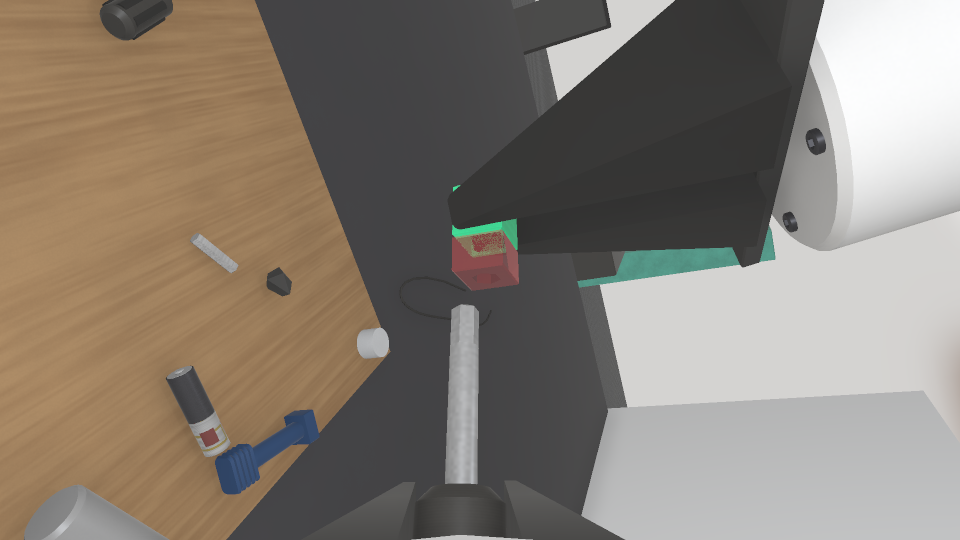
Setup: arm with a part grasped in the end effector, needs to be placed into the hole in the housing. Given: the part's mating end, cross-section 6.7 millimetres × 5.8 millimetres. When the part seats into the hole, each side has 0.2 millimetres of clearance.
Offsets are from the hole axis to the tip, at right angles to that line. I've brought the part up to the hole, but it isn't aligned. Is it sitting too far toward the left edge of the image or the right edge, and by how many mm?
The left edge, 5.1 mm
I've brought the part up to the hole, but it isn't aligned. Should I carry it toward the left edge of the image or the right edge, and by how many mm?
The right edge, 5.1 mm
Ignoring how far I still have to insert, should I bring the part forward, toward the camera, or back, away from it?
I should bring it forward.
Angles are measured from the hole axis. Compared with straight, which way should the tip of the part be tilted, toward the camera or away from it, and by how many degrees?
Toward the camera, 7°
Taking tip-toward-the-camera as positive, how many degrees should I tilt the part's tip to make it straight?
7 degrees
